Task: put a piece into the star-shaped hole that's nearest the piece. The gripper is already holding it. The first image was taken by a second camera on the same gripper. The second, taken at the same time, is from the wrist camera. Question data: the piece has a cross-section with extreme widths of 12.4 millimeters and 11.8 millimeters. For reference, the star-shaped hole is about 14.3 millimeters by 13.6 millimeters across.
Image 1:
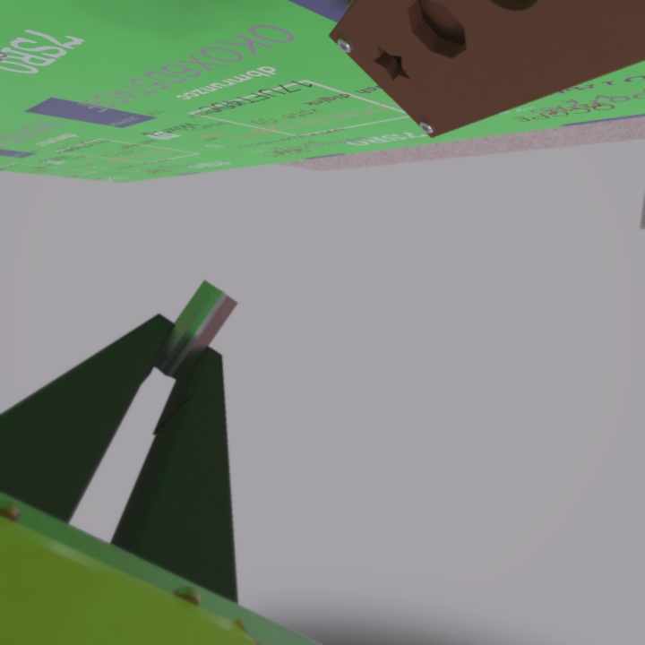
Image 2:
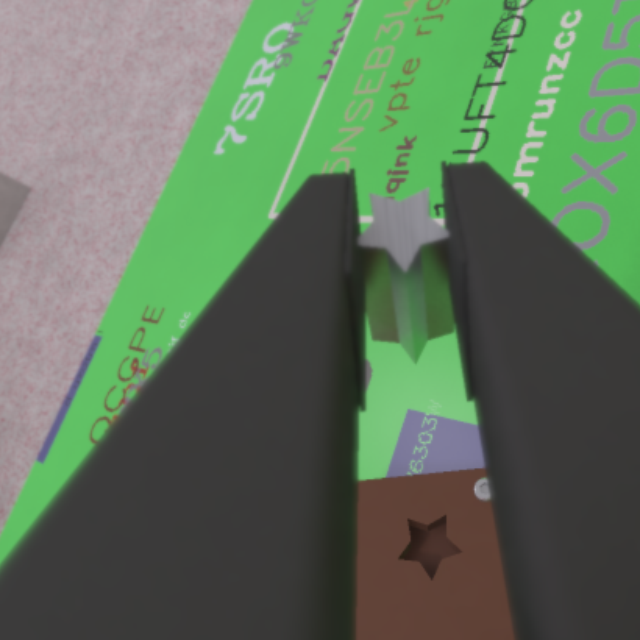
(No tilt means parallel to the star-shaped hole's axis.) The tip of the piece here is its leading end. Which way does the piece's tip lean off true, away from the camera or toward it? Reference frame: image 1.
Away
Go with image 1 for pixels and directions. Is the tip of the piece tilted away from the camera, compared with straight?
Yes
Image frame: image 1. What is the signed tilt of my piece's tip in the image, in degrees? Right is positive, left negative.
-2°
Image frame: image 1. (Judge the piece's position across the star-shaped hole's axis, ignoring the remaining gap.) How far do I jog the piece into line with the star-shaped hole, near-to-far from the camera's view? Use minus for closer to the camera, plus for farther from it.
-6.3 mm
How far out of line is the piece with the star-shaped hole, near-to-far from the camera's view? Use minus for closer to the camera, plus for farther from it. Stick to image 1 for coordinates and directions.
+6.3 mm
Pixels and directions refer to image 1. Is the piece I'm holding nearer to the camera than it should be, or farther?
It's farther than it should be.
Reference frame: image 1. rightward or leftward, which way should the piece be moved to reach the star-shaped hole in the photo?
rightward
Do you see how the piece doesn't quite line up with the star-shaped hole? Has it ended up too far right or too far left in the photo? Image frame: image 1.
It's ended up too far left.
